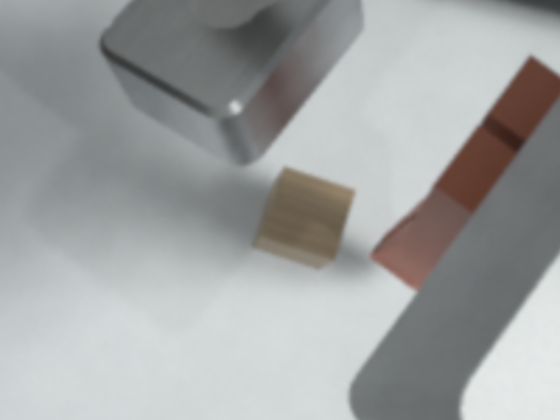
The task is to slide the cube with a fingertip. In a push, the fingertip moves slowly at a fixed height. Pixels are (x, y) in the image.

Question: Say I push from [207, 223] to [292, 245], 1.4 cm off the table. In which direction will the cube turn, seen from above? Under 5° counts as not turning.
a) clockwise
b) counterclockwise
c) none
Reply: b
